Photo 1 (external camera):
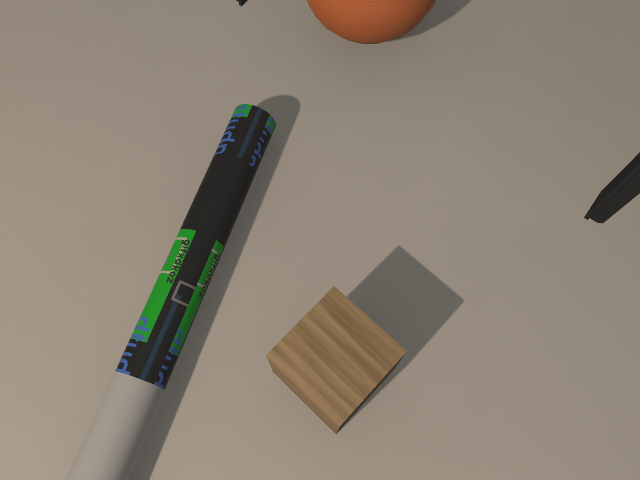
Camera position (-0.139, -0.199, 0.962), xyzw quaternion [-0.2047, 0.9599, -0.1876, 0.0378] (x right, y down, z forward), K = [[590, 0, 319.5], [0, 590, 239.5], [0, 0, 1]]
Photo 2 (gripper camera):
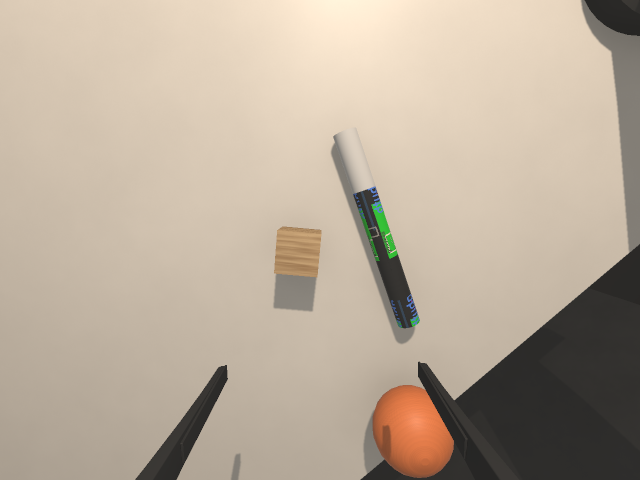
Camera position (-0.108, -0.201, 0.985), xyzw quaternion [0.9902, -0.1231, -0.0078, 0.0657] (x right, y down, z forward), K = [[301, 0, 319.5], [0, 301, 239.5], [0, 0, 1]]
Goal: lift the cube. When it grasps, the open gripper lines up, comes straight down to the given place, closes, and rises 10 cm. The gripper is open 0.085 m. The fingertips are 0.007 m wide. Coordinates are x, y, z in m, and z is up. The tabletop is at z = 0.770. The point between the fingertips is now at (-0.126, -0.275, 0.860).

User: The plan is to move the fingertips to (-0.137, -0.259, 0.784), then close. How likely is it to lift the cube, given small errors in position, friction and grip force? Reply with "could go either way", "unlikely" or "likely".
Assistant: unlikely

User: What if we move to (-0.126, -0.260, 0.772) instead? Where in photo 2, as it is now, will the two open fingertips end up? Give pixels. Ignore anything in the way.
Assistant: (258, 285) and (374, 283)

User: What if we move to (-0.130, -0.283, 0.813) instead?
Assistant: (247, 342) and (388, 340)
